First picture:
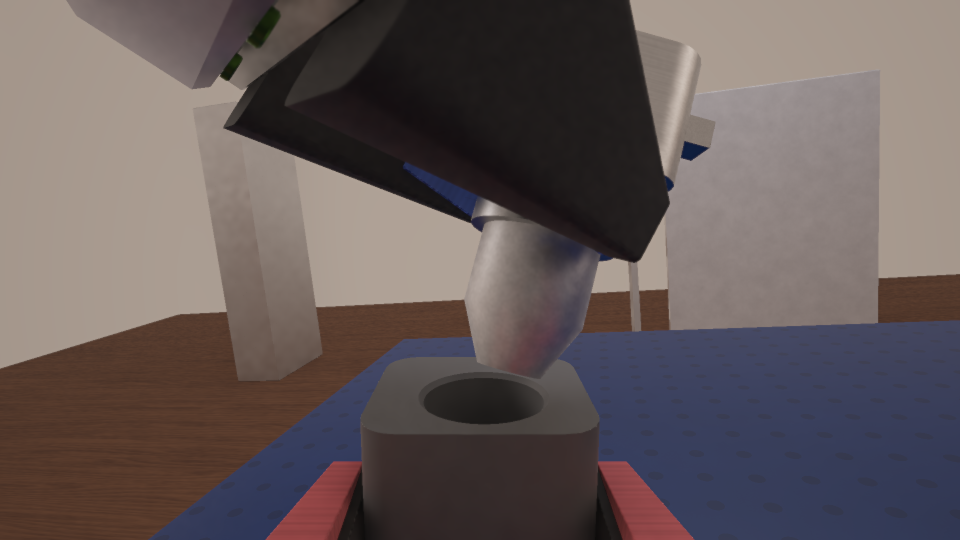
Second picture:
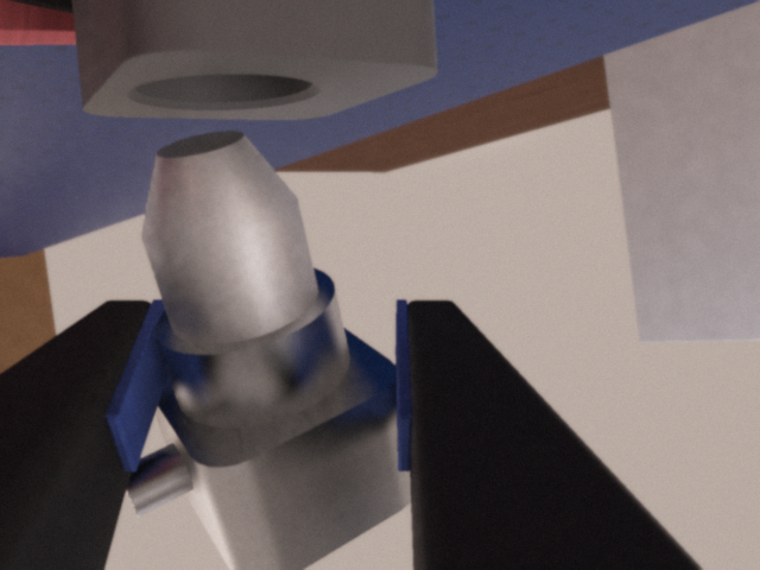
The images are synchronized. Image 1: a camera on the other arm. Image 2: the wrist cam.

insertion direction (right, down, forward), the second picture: [-0.06, -0.99, -0.09]

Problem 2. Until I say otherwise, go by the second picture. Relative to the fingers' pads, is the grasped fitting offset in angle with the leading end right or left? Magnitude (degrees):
9° left
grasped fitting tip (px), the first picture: (508, 370)
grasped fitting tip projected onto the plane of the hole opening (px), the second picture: (196, 100)
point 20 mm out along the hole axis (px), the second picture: (238, 241)

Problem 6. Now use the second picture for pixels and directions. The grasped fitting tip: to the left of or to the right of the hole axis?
left

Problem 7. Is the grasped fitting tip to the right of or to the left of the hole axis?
left
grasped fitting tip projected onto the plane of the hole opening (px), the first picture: (508, 400)
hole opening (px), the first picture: (483, 394)
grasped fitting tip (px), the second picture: (200, 143)
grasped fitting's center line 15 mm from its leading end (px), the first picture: (527, 293)
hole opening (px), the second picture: (226, 94)

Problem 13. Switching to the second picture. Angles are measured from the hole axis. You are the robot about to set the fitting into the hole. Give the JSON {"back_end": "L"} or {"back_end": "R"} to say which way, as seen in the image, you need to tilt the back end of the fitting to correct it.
{"back_end": "L"}

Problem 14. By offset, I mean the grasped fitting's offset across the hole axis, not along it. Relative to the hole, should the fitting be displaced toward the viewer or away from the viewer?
Toward the viewer
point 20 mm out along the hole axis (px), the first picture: (483, 294)

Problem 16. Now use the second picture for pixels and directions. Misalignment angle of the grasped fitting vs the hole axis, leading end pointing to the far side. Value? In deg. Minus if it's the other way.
-19

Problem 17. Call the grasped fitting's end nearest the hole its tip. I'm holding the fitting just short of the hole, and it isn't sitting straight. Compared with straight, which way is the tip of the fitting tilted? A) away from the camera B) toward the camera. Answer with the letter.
B
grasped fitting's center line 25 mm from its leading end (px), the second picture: (244, 299)
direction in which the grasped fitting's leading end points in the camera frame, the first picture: [-0.26, 0.96, -0.12]

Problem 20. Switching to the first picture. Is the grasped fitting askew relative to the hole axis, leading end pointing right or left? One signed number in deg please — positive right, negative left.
-14

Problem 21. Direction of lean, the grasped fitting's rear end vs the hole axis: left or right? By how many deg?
14° right
